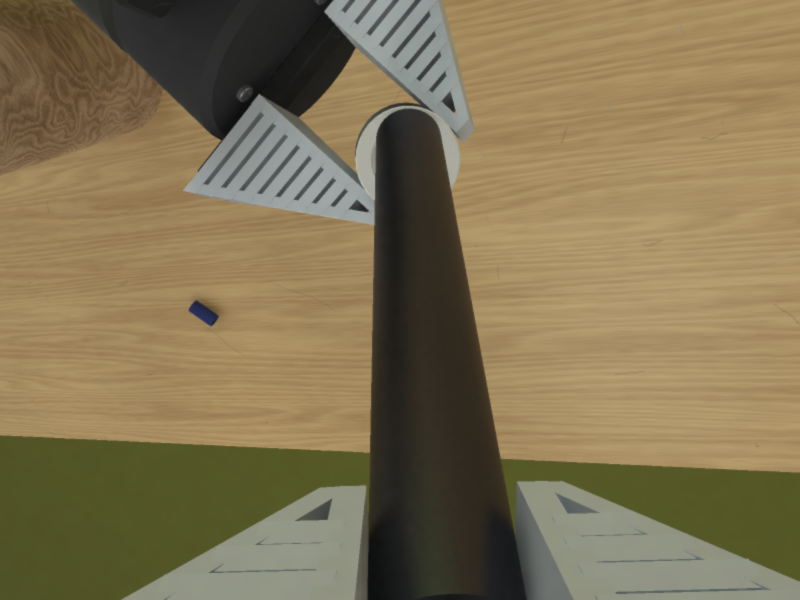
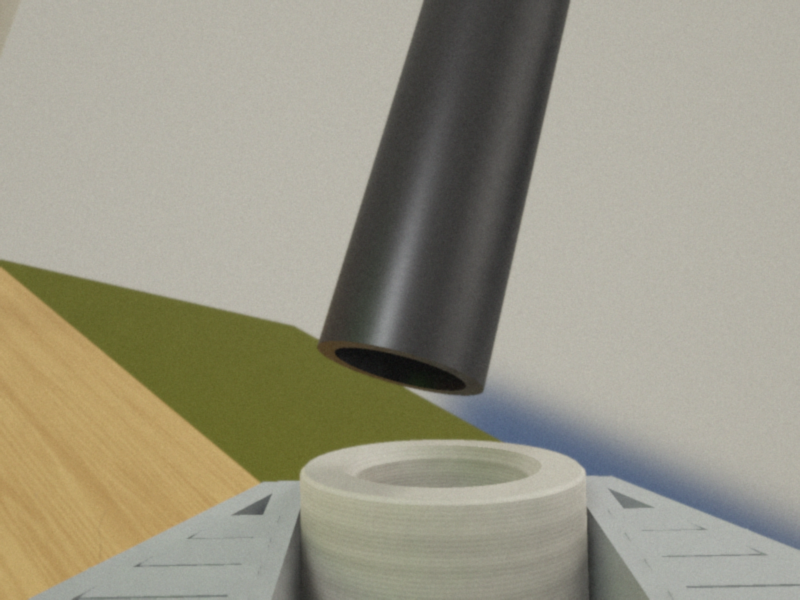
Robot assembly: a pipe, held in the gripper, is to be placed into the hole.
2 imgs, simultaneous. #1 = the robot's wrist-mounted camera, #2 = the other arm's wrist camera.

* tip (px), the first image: (408, 140)
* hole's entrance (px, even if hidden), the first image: (408, 160)
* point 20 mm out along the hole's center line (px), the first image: (410, 165)
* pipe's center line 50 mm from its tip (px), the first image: (417, 247)
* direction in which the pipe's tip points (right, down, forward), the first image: [-0.02, -0.60, 0.80]
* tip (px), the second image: (399, 370)
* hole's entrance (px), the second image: (440, 463)
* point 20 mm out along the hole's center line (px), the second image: (437, 265)
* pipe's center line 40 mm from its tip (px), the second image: (488, 34)
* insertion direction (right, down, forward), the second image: [0.01, 1.00, -0.04]
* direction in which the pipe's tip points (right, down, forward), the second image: [-0.25, 0.92, -0.29]
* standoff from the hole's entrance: 9.7 mm
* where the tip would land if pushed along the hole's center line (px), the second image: (401, 472)
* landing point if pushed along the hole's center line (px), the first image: (407, 139)
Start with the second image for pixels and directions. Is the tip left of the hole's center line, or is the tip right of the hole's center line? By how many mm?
left, 3.9 mm
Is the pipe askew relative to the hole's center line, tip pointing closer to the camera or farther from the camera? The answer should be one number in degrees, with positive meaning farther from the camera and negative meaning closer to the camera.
-16
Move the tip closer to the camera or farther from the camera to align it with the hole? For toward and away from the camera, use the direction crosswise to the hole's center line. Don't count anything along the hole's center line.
farther
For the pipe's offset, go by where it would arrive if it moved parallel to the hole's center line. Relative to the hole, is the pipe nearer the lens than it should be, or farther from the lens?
Nearer
